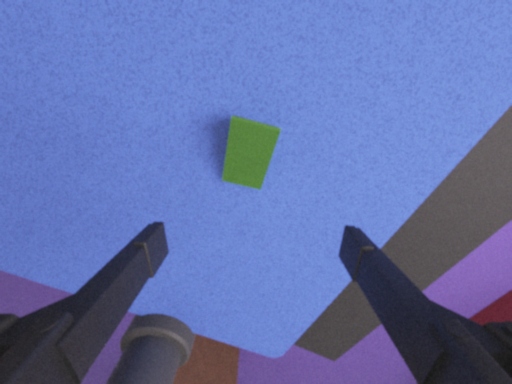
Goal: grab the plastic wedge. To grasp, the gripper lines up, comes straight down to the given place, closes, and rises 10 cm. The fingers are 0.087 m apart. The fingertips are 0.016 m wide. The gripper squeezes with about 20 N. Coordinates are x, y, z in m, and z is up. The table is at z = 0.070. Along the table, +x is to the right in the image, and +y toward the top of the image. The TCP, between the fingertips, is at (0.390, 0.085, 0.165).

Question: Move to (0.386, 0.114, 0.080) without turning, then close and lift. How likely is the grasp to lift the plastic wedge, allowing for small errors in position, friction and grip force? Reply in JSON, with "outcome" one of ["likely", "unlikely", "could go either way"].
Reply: {"outcome": "likely"}

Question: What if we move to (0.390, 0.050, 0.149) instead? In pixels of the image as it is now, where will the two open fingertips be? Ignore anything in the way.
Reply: (186, 268) and (322, 271)

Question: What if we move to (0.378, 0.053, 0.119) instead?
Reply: (183, 236) and (296, 238)

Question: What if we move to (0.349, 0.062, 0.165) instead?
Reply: (97, 272) and (257, 275)

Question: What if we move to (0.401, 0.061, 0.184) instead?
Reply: (182, 306) and (373, 310)

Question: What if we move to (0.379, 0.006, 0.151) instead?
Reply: (178, 319) and (299, 321)

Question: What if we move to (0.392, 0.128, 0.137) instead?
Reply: (178, 140) and (336, 144)

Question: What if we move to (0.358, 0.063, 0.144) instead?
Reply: (136, 247) and (273, 249)

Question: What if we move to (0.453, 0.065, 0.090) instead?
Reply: (276, 206) and (374, 208)
